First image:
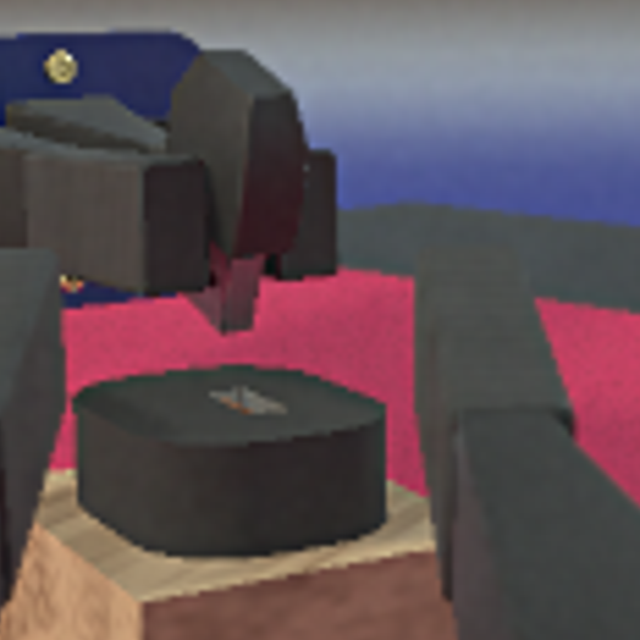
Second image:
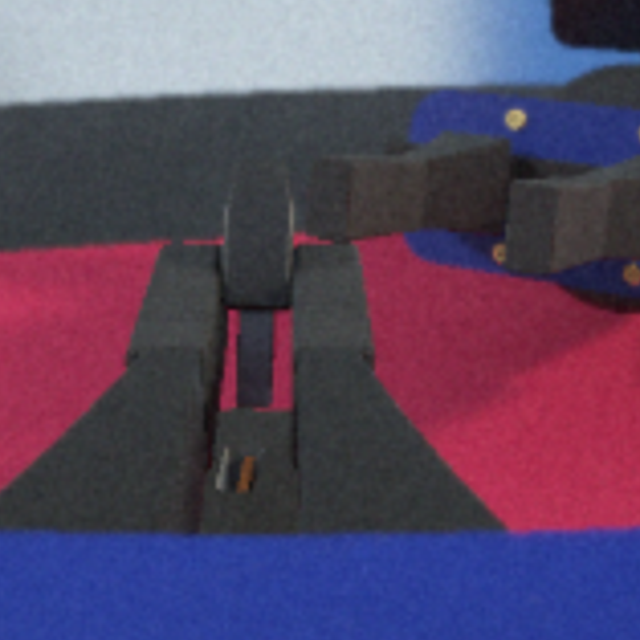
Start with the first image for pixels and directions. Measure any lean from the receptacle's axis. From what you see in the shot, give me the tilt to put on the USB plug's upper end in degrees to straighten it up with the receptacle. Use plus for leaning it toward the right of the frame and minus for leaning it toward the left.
-8°

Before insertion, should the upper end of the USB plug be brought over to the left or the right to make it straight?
left

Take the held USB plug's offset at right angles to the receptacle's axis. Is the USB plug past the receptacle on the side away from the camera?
Yes

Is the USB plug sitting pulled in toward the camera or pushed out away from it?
Pushed out away from the camera, 1.8 mm.

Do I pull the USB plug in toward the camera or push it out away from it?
Pull it in toward the camera, 1.8 mm.

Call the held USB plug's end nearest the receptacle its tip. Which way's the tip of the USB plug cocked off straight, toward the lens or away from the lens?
Away

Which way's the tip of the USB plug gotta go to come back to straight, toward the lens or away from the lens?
Toward

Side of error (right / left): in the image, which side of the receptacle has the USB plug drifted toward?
Left
